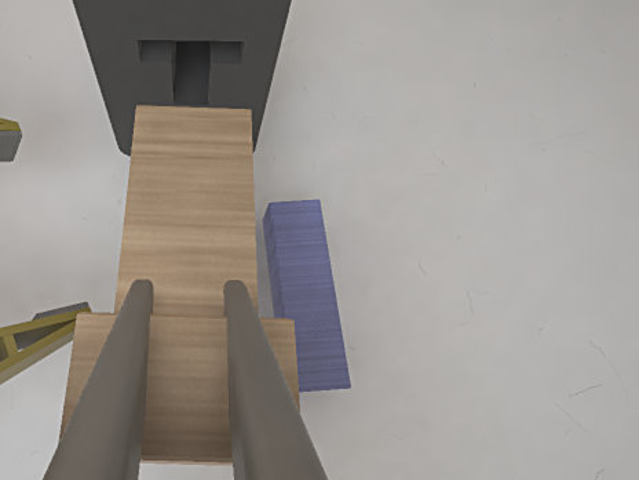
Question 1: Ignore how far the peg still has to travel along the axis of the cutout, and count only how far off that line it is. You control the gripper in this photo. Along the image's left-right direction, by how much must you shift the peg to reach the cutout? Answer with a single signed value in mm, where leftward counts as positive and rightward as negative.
+1.5 mm

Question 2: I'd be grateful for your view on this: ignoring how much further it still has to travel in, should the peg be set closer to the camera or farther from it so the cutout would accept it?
farther

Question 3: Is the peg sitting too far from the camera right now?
No

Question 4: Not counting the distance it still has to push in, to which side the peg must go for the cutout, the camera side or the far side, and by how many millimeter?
To the far side, 3.6 mm.

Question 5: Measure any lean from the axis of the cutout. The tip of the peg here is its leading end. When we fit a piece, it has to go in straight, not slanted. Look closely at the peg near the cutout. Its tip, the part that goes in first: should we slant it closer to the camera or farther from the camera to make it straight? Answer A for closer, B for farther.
A
